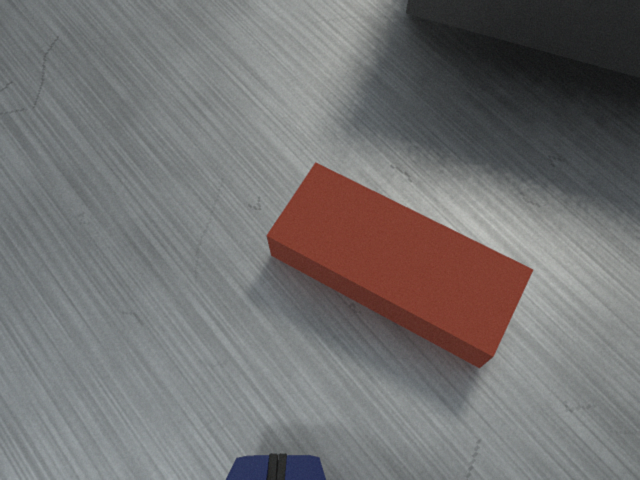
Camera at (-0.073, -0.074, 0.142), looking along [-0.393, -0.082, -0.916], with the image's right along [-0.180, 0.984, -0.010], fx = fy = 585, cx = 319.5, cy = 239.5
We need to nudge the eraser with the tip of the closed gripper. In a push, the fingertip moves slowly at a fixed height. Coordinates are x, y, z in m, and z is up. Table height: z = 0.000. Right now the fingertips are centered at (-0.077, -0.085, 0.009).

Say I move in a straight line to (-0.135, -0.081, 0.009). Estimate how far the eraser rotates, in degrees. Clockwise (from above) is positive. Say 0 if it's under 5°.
31

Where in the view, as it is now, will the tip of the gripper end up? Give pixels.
(343, 225)

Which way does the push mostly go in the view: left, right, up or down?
up
